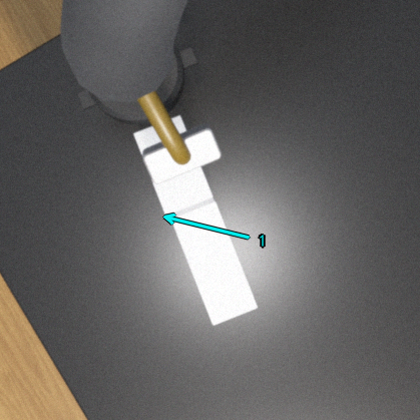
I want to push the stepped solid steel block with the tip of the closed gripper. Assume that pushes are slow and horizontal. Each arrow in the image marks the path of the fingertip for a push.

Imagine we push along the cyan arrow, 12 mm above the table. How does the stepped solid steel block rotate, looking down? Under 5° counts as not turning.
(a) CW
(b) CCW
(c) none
a
